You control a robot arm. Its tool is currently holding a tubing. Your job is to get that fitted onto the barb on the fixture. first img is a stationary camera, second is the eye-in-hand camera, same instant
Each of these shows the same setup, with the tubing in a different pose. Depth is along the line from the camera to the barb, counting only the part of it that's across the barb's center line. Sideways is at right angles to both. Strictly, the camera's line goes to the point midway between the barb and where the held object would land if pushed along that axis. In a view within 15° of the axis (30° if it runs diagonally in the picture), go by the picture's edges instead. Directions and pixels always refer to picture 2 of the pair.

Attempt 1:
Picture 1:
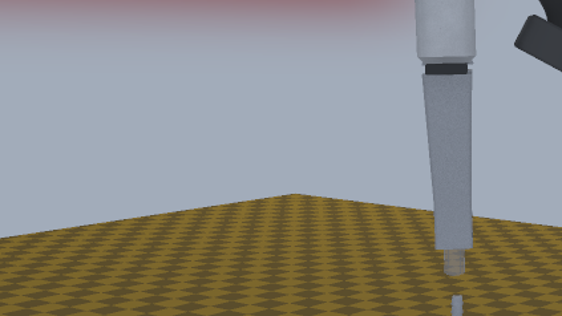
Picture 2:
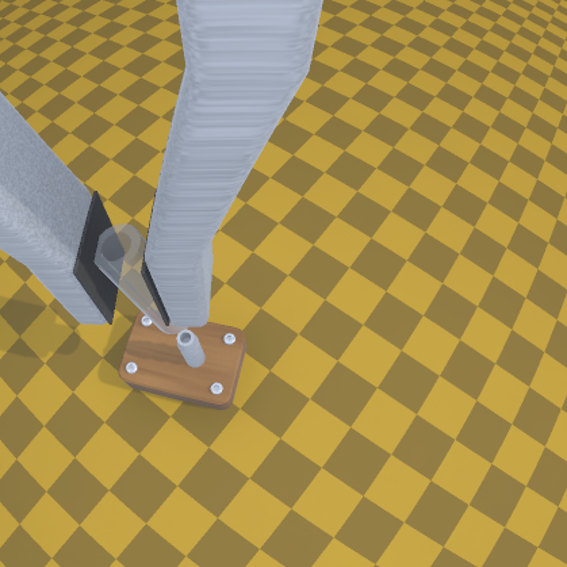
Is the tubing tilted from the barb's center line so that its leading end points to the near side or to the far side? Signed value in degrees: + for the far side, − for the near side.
-6
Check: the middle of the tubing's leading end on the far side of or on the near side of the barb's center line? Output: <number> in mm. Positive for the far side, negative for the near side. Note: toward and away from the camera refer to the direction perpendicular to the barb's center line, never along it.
+2
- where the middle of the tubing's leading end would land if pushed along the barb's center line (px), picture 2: (183, 333)

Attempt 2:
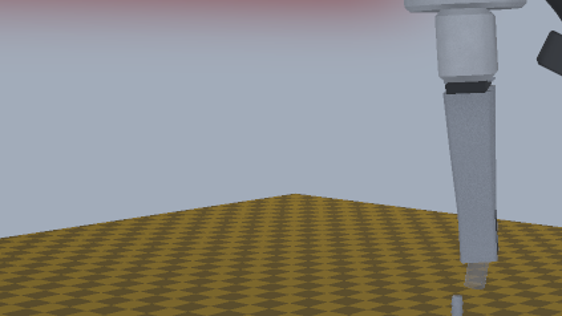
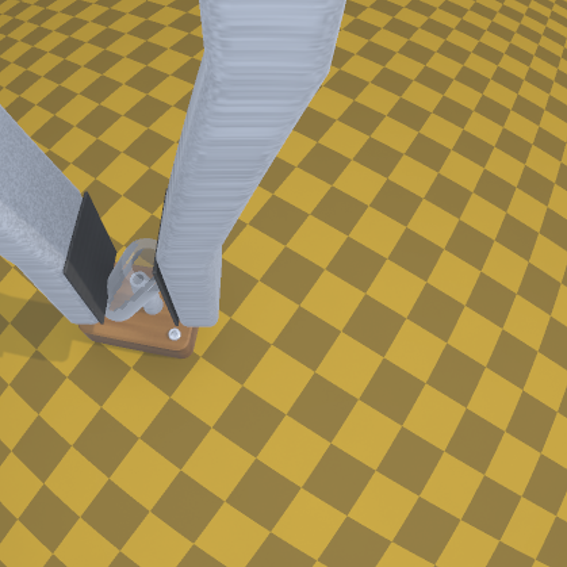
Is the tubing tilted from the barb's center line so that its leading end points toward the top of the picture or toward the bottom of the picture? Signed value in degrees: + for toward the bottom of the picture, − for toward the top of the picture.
-8
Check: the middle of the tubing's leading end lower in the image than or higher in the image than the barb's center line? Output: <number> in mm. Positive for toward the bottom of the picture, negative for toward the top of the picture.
+11
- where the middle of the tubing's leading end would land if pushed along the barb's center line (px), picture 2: (124, 309)
